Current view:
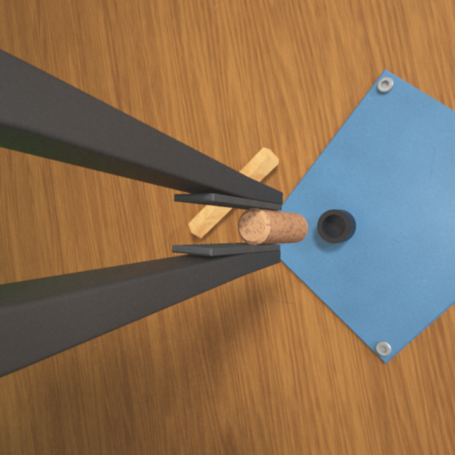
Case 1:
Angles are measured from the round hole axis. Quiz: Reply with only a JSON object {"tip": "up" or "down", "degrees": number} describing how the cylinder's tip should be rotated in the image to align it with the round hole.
{"tip": "up", "degrees": 3}

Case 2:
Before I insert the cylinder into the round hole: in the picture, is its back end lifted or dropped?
Lifted
